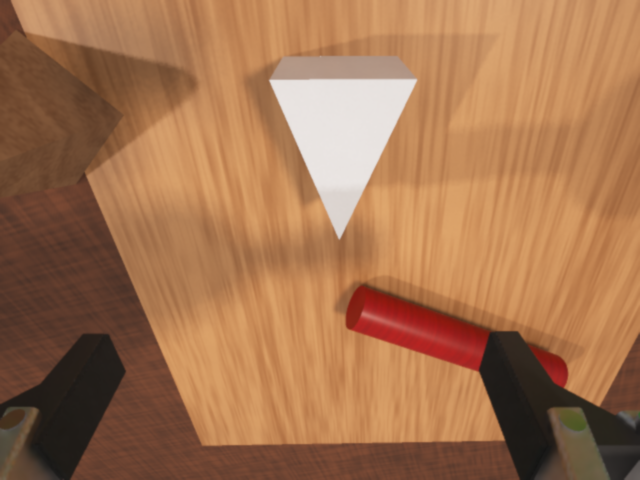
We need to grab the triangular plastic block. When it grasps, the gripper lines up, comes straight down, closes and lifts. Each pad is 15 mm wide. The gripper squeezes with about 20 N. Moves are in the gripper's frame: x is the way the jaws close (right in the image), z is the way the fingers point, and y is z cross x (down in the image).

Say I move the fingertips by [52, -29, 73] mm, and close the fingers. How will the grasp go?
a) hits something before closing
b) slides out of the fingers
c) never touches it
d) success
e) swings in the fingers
a

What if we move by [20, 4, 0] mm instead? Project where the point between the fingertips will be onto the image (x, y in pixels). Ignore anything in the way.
[372, 362]

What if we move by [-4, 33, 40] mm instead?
[298, 329]

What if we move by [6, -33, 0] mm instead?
[315, 250]

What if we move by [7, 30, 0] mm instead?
[327, 418]

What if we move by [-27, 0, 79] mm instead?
[247, 209]

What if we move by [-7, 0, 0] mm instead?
[271, 352]

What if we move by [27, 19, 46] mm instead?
[377, 292]
